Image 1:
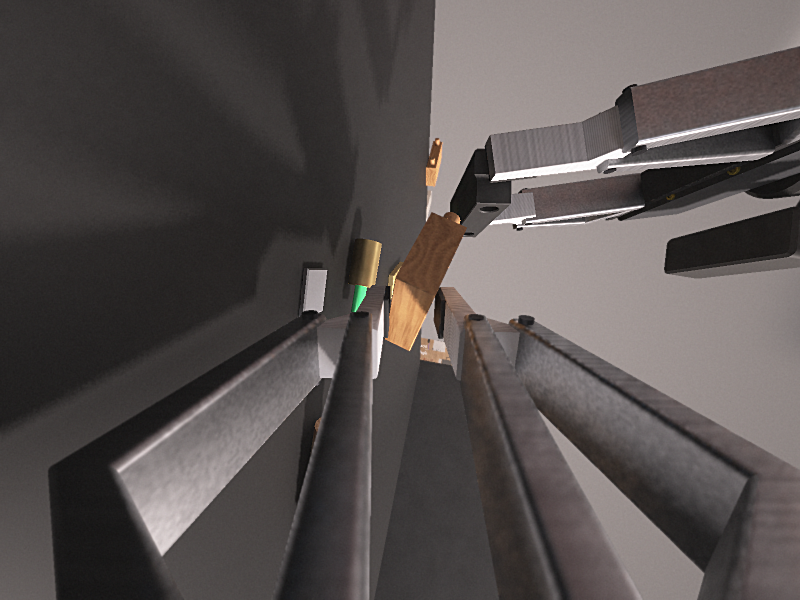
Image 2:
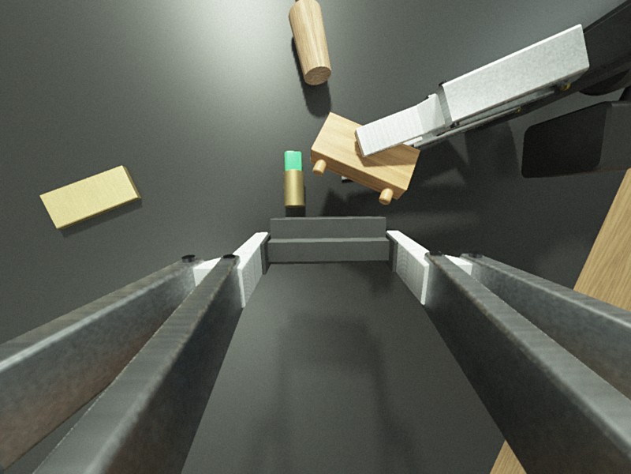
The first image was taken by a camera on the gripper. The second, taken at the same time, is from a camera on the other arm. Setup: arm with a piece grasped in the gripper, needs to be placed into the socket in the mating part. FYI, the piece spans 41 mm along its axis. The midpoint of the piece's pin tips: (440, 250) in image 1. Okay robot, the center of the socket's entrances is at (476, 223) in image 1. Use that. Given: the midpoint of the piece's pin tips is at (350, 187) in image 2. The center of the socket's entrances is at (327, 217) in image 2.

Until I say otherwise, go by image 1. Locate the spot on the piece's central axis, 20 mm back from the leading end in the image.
(423, 282)
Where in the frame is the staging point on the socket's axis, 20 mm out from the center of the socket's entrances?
(475, 261)
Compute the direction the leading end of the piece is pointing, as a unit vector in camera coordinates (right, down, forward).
[0.41, -0.80, 0.44]
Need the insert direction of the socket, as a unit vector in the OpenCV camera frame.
[0.02, -1.00, 0.03]
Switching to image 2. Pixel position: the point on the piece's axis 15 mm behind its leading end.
(358, 168)
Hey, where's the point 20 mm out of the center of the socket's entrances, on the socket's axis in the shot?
(327, 180)
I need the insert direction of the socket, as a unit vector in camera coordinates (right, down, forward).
[0.01, 0.99, 0.13]
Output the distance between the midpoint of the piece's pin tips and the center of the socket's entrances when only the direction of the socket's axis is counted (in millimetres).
17.4
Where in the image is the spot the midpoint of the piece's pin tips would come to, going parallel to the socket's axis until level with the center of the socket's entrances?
(350, 215)
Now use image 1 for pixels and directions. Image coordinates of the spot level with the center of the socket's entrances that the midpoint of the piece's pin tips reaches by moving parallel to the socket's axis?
(440, 213)
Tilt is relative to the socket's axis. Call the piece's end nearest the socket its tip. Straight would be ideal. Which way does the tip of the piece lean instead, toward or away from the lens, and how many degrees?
Away from the lens, 30°
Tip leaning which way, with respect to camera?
Away from the camera.
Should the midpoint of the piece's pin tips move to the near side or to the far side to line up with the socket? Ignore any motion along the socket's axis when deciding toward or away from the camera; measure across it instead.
Far side
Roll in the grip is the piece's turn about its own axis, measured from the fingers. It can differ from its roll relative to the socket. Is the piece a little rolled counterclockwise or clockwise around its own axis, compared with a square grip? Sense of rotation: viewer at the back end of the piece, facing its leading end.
Clockwise
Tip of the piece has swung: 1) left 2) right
2
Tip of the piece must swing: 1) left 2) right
1
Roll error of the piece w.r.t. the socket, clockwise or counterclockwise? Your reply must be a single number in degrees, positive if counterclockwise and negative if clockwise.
0
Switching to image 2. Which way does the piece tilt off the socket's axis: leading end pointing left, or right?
Left
